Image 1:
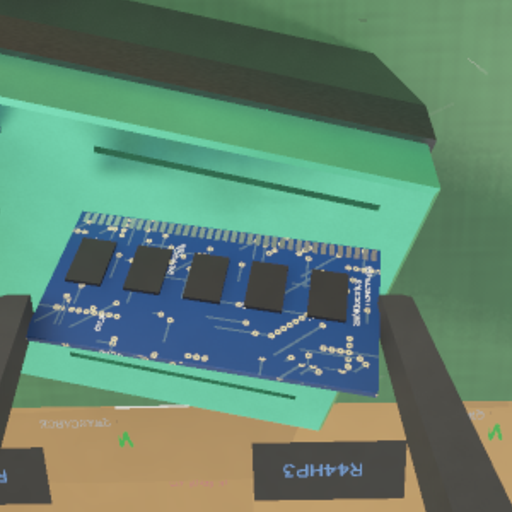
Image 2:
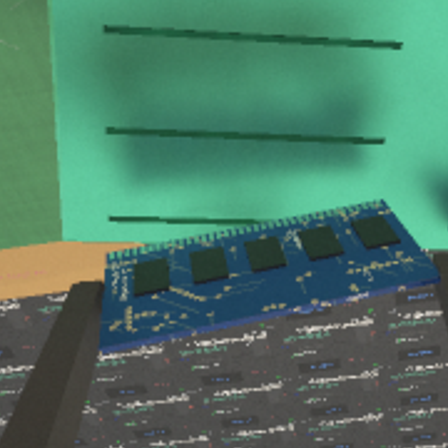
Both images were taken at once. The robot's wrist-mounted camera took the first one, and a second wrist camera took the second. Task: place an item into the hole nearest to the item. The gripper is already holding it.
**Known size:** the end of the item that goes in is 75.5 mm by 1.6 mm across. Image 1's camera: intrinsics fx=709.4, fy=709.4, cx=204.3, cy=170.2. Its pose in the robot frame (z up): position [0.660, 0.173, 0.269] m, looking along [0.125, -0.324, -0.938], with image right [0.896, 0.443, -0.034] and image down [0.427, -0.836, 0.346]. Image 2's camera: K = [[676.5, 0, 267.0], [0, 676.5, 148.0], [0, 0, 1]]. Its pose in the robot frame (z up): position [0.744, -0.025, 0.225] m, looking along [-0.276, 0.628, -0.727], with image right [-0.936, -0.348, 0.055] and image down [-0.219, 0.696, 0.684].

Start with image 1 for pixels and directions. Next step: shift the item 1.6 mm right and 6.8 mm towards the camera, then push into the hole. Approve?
Not yet. Swing the item's tail end 6° right and 5° towards the camera, pivoting on its leading end. Turn it 11° clockwise, as seen from its tail end. Then make that move, and push it straight in.

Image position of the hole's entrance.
(237,178)

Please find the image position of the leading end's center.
(226,231)

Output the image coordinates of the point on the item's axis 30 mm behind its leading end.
(203,328)

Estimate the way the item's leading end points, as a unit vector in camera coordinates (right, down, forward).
[0.20, -0.64, 0.74]

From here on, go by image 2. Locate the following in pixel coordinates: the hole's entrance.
(242,222)

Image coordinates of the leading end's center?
(248,227)

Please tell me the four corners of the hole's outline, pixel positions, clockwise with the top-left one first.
(112,215), (366,222), (365,228), (112,222)

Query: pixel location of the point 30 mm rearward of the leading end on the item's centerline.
(268,289)

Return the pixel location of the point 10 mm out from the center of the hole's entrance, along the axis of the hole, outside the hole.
(243,242)

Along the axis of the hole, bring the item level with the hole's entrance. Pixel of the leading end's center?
(245,201)

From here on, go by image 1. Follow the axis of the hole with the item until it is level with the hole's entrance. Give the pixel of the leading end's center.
(229,199)

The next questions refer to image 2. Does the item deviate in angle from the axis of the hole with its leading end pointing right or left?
Left
